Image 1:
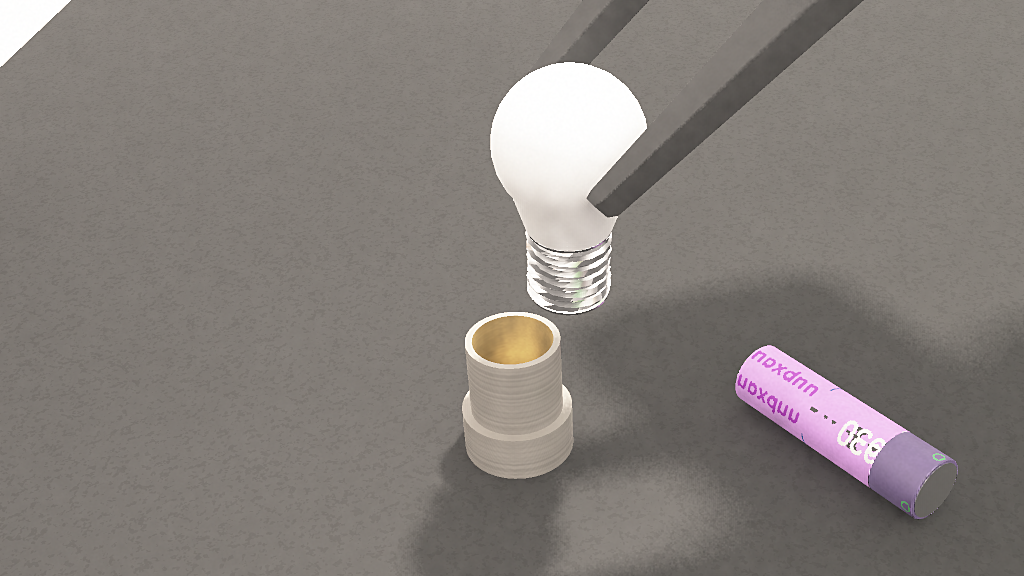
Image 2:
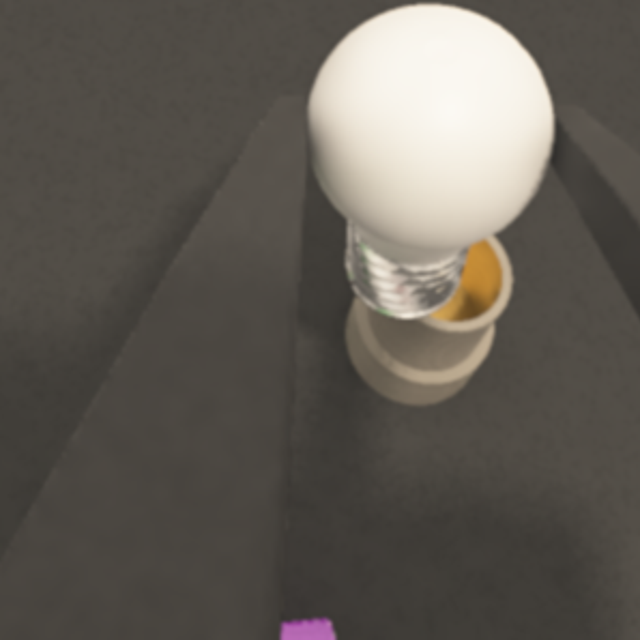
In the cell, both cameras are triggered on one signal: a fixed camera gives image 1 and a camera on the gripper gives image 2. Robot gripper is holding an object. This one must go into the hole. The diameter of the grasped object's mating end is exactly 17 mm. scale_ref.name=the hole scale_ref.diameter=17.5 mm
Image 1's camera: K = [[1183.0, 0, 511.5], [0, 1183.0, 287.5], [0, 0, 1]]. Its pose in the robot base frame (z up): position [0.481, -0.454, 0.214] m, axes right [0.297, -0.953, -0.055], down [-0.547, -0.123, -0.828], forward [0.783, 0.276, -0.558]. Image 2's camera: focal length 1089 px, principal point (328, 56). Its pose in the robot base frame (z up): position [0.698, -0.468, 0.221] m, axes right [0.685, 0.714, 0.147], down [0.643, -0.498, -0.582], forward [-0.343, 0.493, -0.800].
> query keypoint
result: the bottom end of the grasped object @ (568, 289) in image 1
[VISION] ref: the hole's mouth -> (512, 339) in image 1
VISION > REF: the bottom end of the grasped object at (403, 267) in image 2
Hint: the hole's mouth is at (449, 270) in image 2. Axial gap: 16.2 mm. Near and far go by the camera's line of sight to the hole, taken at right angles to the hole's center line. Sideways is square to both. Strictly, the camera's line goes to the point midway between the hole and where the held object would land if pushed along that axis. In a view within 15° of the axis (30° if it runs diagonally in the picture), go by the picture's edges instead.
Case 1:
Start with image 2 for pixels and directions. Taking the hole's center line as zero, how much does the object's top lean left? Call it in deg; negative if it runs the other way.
7
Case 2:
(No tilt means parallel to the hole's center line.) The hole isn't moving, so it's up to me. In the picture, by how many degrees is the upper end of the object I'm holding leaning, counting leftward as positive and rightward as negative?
7°
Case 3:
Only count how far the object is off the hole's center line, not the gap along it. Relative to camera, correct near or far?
Far
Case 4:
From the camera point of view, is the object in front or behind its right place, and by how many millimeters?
In front, 12.1 mm
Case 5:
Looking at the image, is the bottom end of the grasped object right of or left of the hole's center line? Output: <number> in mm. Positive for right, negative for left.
-6.4
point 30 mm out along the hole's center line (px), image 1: (504, 218)
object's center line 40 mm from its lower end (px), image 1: (569, 121)
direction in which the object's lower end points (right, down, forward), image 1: [0.03, 0.76, 0.65]
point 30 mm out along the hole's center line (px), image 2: (500, 177)
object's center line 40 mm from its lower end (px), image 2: (432, 104)
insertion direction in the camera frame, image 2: [-0.15, 0.58, 0.80]
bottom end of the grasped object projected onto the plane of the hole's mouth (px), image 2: (382, 311)
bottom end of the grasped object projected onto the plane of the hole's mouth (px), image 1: (570, 354)
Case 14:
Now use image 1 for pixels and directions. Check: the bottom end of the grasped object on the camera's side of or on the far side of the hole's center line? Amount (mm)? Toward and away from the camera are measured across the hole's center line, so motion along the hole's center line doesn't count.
camera's side, 6.2 mm
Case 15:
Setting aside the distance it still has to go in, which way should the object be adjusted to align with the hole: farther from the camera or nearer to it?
Farther
